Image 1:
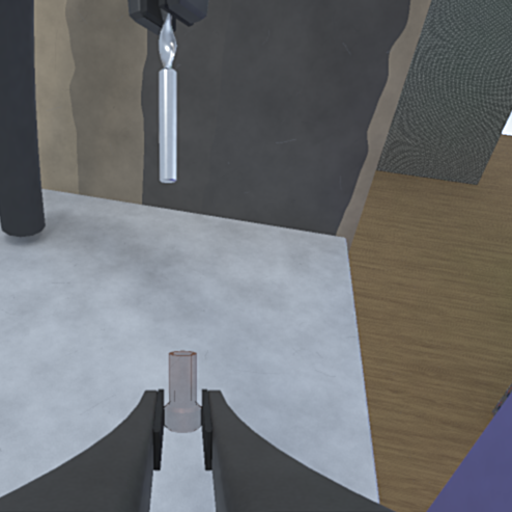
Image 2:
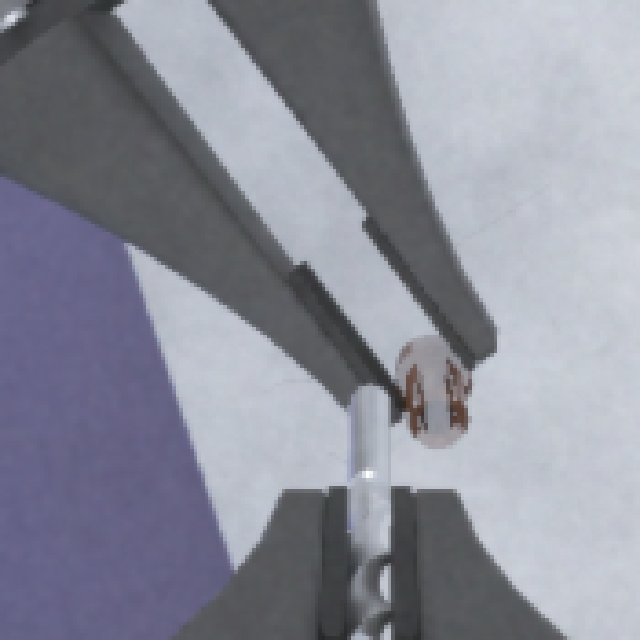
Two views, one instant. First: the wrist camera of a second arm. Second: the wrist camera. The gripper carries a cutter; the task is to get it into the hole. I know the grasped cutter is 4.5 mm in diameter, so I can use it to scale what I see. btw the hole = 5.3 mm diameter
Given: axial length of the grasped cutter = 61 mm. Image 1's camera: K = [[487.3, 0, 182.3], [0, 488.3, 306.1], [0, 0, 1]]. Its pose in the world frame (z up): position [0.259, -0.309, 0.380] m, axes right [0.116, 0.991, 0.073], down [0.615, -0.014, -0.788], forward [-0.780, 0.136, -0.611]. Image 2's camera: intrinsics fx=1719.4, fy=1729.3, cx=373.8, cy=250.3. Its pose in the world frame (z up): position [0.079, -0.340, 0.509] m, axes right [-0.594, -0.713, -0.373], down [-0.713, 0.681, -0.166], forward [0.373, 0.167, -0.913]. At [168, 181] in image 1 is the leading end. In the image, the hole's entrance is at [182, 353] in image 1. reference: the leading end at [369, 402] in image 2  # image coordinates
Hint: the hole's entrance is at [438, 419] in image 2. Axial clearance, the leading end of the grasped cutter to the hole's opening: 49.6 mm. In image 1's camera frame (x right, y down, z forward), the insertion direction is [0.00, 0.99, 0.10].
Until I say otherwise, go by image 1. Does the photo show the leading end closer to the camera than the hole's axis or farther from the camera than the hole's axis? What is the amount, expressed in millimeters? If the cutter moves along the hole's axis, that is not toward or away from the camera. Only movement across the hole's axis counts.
Closer, 22 mm

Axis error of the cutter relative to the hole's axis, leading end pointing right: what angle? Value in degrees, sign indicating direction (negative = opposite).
0
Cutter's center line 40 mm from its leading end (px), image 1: [167, 19]
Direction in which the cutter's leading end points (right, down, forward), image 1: [0.00, 0.99, 0.10]
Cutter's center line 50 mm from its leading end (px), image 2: [369, 593]
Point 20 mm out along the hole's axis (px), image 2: [443, 470]
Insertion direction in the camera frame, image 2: [0.00, -0.24, 0.97]
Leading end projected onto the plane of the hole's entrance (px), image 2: [370, 288]
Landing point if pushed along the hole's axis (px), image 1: [168, 369]
